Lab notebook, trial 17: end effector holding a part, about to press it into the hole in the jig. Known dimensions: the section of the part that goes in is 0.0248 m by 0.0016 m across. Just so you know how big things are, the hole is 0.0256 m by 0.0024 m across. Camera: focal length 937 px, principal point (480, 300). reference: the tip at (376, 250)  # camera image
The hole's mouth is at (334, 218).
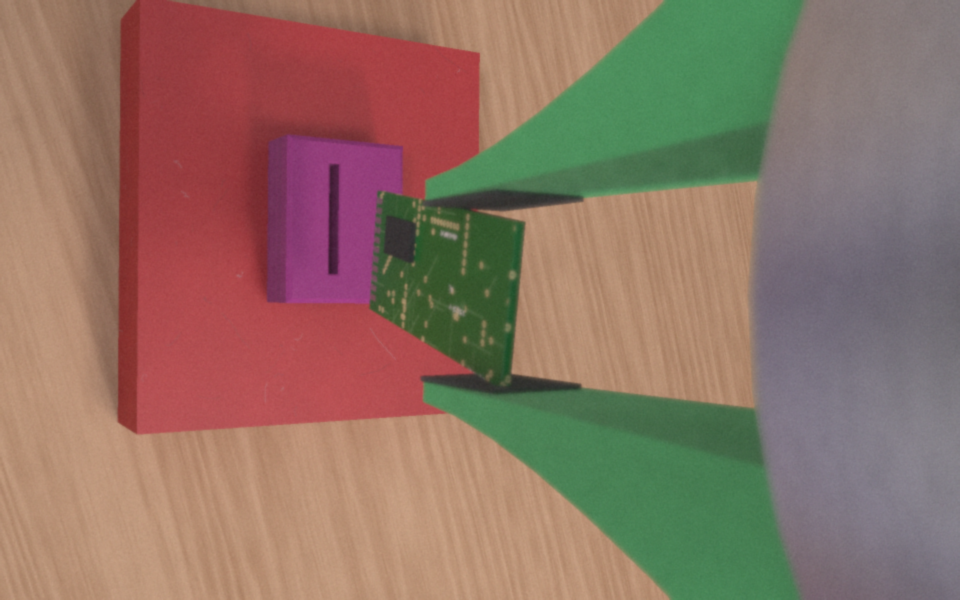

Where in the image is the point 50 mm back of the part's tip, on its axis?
(471, 289)
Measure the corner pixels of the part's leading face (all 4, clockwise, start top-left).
(377, 190), (384, 190), (376, 308), (368, 308)
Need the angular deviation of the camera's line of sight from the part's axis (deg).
19°
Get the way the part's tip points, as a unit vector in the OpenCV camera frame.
[-0.40, -0.17, 0.90]
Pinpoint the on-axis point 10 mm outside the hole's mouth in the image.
(352, 215)
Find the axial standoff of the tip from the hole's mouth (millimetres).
25.2 mm
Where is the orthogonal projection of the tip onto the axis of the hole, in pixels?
(381, 211)
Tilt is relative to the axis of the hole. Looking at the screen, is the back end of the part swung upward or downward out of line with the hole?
downward
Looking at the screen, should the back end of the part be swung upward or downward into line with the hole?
upward
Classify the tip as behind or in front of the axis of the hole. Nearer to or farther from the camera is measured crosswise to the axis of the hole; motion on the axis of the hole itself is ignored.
In front
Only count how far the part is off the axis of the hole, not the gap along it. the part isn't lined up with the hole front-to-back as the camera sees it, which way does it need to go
back, away from the camera
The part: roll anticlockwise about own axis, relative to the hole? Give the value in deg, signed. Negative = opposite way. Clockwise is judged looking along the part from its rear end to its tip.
0
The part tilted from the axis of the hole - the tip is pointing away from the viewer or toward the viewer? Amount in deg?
Away, 9°
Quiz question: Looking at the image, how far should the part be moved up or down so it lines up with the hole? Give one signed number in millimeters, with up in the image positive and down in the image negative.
+7.9 mm
